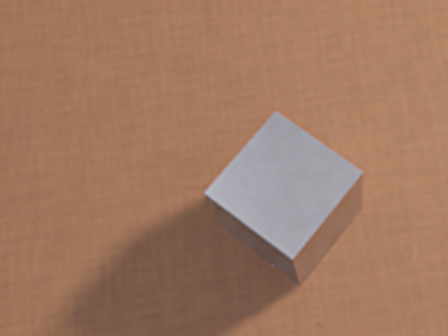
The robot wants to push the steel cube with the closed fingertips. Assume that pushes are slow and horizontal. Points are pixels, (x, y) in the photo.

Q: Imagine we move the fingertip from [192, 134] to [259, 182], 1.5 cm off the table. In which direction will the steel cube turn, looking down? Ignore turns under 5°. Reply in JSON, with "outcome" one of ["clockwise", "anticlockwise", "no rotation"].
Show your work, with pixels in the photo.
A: In the photo, it goes mostly right.
The center of mass is at [288, 201].
The push's line passes through the center of mass.
Pushing right, through the center of mass, slides it with almost no turn.
Answer: {"outcome": "no rotation"}
